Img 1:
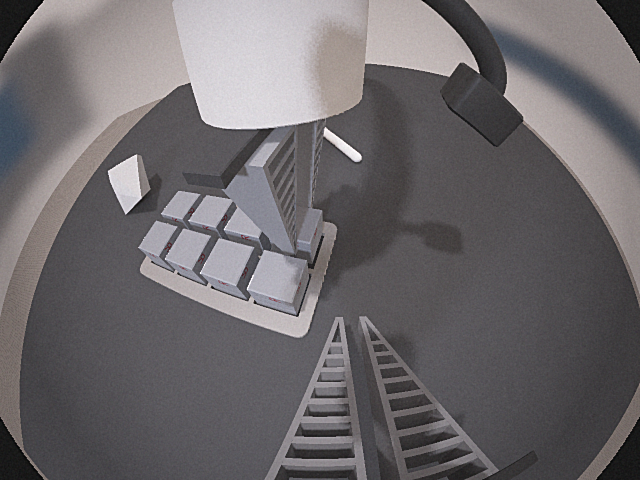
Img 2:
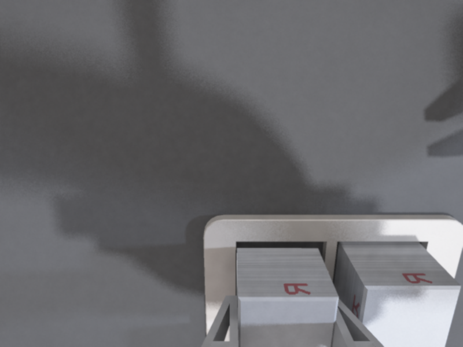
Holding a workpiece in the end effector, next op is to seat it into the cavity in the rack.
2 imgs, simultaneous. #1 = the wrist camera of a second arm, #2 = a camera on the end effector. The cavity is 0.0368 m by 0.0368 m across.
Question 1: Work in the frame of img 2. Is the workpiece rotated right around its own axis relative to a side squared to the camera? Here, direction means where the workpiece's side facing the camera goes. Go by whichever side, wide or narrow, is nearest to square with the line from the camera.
Yes

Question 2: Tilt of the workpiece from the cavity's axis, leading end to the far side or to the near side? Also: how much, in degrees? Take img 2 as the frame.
0.2° to the near side

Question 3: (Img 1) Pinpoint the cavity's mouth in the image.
(298, 245)

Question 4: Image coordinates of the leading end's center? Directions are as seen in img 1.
(299, 243)

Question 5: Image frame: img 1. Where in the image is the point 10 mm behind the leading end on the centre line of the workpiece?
(298, 237)

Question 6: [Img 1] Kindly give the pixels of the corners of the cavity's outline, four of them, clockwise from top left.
(286, 225), (325, 233), (313, 269), (271, 258)

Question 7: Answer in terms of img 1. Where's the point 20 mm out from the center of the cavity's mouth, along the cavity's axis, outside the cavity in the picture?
(296, 231)

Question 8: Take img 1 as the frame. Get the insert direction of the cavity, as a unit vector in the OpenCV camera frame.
[0.01, 0.56, 0.83]

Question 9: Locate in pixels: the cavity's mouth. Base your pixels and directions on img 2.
(279, 279)

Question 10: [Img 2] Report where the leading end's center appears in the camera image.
(275, 280)

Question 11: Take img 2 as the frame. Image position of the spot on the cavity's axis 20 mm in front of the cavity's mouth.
(286, 313)

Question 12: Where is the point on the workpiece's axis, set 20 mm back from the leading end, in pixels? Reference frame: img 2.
(281, 315)

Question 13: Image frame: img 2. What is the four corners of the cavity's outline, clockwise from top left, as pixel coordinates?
(235, 241), (326, 241), (319, 314), (235, 314)

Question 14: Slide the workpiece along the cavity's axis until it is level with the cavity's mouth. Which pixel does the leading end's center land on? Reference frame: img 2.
(275, 280)

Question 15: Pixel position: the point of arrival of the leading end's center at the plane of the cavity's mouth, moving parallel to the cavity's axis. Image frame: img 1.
(299, 244)
